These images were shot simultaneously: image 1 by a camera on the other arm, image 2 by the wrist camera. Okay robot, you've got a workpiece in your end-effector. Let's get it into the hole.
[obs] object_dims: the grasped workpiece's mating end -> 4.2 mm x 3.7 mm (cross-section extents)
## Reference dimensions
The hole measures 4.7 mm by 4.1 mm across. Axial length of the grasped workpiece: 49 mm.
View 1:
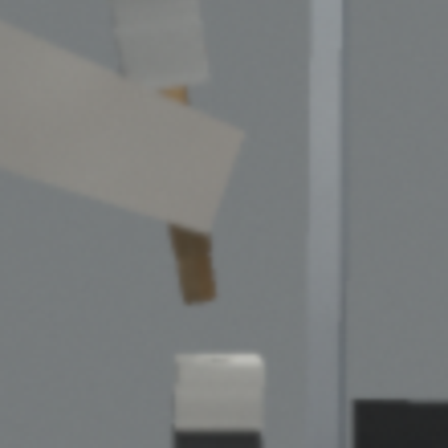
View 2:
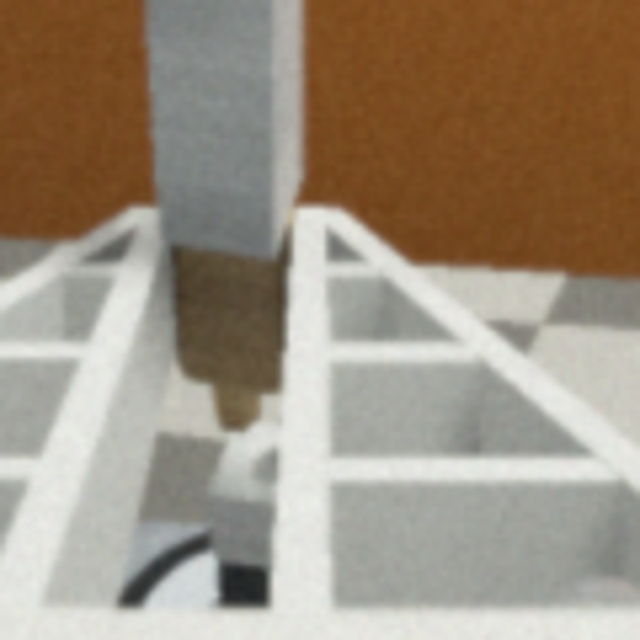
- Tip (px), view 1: [200, 300]
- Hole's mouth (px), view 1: [218, 358]
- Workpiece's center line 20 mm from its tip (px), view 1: [170, 119]
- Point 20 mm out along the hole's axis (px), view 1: [221, 172]
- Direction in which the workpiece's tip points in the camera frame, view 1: [0.15, 0.98, 0.12]
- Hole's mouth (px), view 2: [277, 463]
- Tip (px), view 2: [237, 416]
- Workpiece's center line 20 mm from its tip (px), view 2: [232, 241]
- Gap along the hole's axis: 6.1 mm
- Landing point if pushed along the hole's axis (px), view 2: [244, 476]
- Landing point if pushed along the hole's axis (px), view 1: [198, 356]
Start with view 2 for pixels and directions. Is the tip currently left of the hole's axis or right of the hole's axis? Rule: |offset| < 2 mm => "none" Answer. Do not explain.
Left
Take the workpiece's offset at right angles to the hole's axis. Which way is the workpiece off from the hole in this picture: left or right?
left
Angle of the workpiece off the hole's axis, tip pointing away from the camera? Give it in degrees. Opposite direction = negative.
+12.6
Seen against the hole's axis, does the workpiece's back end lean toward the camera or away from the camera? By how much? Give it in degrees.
12.6 deg toward
